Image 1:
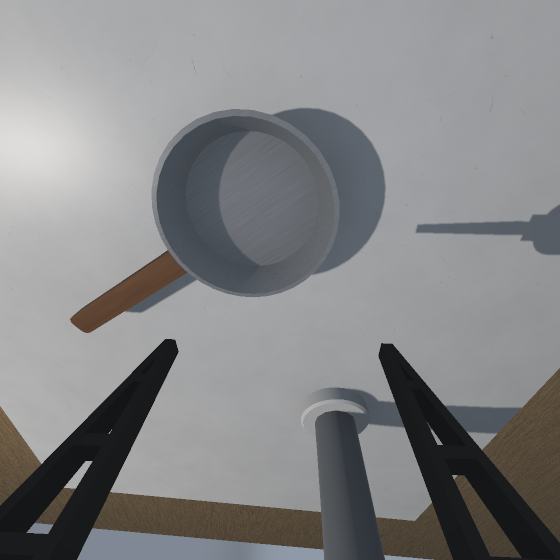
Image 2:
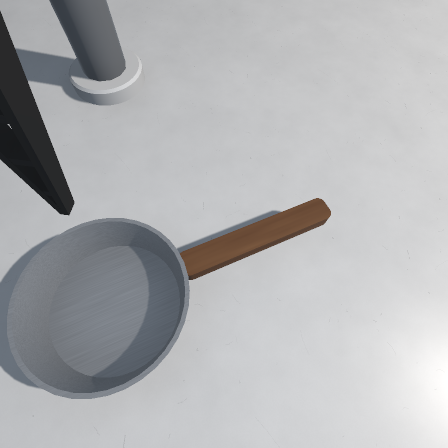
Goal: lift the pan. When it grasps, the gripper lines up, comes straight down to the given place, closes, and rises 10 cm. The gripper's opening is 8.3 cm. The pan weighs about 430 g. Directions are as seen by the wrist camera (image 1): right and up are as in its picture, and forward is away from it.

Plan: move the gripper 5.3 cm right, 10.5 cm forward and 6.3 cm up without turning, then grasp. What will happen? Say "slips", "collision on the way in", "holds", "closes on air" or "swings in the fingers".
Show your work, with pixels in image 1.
Open fingertips: (292, 236) and (394, 236)
Their height above the table: 2.0 cm
Way in: clear.
The fingers overlap it by 2.0 cm from their tips.
Width at the pads: 0.9 cm
Once gripped, the pads press on it about 20° from head-on.
Weight: about 430 g
Center of mass: (238, 218), 7.1 cm horizontally from the middle of where it's gripped
That's more twist than the pads can resist.
Answer: swings in the fingers

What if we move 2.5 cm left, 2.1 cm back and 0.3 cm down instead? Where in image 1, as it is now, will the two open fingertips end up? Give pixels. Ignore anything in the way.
(78, 371) and (328, 377)

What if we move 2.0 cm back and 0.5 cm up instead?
(152, 344) and (401, 349)

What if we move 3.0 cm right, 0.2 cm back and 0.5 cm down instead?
(248, 359) and (456, 363)

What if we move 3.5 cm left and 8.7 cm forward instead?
(176, 316) and (287, 317)

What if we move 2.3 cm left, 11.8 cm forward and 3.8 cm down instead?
(204, 355) and (299, 357)

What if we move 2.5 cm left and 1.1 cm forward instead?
(131, 339) and (313, 343)

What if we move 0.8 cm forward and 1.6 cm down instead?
(184, 376) and (372, 381)

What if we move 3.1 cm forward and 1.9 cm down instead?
(200, 366) and (356, 370)
